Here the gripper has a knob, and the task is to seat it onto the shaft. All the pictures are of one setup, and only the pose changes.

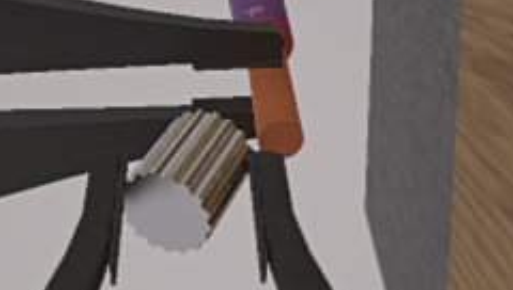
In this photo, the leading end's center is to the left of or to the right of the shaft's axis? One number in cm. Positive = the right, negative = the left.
-1.35
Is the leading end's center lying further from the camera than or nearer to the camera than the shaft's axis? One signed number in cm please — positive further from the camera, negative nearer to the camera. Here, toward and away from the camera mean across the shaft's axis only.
-0.26
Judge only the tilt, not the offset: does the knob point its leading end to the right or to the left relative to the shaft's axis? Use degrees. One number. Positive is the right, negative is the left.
24
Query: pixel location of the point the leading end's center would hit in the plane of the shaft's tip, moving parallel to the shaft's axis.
(209, 136)
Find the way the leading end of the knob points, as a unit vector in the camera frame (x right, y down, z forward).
[0.38, -0.55, 0.74]
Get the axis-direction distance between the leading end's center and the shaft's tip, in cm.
0.42

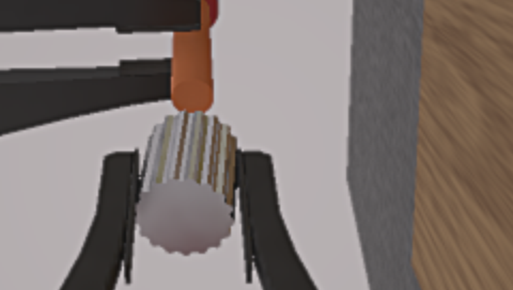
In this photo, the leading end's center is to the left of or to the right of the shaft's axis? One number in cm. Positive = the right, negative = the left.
0.00
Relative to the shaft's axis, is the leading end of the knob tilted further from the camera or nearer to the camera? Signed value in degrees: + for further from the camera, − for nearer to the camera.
0
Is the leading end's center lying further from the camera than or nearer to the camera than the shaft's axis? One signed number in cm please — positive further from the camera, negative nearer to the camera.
-0.14
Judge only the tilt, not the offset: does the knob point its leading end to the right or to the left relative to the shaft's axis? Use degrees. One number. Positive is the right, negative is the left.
5
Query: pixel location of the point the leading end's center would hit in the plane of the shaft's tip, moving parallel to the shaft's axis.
(192, 92)
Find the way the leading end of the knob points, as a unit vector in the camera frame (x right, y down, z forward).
[0.05, -0.59, 0.81]
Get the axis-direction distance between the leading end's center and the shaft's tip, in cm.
1.96

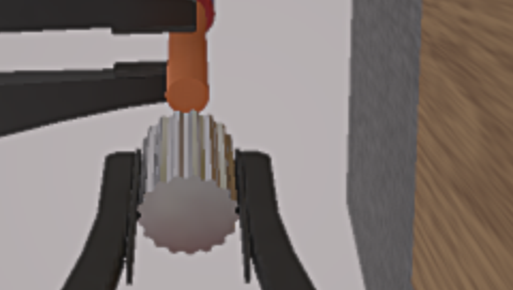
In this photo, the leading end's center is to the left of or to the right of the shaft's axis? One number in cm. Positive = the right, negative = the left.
0.00
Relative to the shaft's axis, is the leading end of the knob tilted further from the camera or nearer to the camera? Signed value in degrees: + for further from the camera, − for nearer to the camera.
0
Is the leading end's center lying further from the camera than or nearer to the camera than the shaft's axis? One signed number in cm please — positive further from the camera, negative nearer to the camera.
0.00
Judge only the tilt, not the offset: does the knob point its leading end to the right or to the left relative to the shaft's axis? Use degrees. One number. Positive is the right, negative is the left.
0
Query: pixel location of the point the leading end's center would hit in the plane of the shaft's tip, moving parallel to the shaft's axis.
(187, 96)
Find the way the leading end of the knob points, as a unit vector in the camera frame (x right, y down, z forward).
[-0.04, -0.57, 0.82]
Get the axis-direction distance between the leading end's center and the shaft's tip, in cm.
1.92

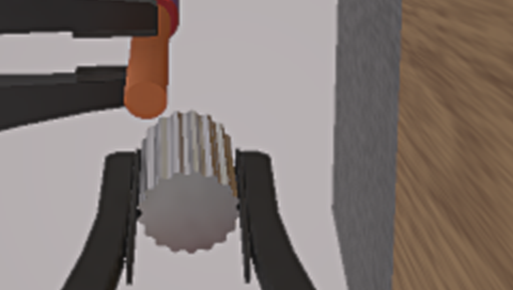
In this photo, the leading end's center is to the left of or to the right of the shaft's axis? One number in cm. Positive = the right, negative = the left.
0.82
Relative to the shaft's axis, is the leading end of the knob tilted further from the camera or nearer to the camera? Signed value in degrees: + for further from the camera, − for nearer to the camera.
2
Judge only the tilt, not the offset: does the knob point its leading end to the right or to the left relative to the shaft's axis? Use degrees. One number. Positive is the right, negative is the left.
-1
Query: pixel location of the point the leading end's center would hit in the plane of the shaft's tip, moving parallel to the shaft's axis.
(186, 100)
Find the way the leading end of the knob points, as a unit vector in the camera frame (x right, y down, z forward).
[-0.06, -0.54, 0.84]
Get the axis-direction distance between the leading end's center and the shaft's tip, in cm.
1.82

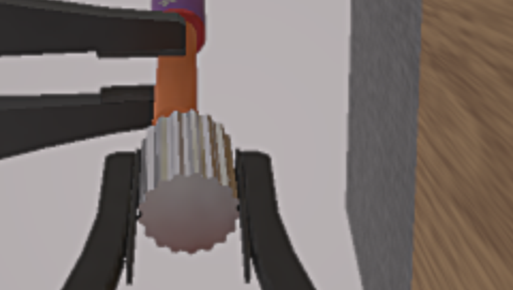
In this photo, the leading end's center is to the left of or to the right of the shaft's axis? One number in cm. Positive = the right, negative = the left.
0.21
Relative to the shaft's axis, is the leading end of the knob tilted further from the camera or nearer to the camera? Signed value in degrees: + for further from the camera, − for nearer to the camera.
1
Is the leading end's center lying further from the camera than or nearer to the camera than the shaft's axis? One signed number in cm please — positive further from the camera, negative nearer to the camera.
-0.07
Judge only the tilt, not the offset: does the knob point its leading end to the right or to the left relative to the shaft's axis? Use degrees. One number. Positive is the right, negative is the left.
-1
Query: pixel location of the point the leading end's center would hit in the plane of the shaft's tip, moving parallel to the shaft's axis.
(186, 123)
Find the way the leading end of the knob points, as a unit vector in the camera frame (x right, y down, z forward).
[-0.06, -0.55, 0.83]
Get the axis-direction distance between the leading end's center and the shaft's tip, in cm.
0.93

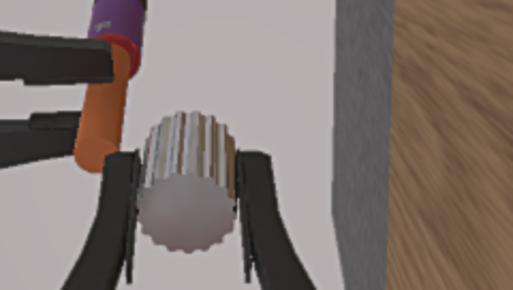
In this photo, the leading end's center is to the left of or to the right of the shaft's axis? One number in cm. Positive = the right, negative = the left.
1.77
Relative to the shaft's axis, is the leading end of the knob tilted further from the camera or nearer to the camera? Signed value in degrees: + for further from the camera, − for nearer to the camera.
2
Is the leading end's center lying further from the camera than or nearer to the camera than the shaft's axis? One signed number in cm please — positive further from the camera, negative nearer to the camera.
-0.74
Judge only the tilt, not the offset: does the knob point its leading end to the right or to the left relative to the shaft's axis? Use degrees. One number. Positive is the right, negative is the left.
2
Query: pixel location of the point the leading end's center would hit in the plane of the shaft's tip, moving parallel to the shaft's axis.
(190, 131)
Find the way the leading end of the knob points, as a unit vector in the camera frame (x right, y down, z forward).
[0.00, -0.54, 0.84]
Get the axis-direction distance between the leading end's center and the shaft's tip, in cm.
0.62

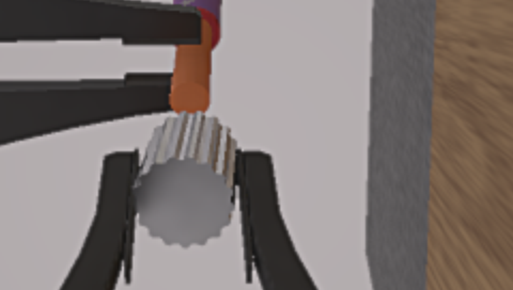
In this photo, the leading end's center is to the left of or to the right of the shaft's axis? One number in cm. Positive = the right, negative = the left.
0.14
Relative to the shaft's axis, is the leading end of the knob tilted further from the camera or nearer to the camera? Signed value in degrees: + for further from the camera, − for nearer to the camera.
6
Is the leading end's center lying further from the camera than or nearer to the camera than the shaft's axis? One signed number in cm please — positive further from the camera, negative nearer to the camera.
-0.39
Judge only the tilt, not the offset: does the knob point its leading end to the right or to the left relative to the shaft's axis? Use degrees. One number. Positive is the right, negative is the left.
3
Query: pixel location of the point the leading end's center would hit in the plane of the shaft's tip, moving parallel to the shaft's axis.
(197, 85)
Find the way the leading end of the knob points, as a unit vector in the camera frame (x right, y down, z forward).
[0.05, -0.42, 0.91]
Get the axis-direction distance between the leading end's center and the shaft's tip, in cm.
2.95

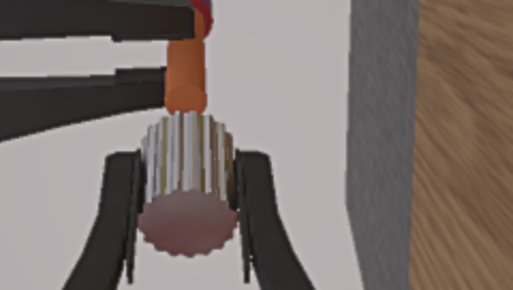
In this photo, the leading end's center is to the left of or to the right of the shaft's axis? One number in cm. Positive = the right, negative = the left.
0.04
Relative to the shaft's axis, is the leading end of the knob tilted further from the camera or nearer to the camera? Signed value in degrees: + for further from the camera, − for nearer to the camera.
-7
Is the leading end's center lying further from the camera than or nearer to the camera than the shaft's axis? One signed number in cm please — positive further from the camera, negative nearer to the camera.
-0.40
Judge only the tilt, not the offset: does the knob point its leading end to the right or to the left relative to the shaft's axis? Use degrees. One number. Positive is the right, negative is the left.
0
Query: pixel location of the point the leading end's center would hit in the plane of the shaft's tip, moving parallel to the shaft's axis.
(187, 86)
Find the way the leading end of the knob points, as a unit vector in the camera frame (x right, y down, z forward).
[-0.03, -0.67, 0.75]
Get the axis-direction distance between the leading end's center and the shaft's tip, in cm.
2.23
